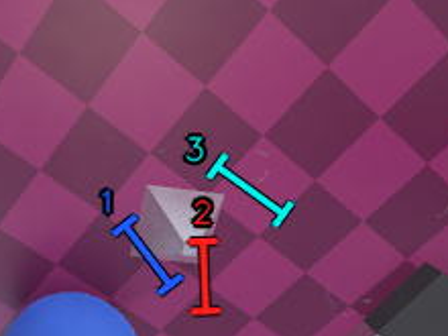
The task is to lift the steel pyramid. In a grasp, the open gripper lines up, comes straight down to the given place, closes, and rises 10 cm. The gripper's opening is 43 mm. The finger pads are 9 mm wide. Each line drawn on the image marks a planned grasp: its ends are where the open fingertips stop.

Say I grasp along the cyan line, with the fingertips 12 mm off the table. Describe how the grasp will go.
The fingers miss it, and close on air.
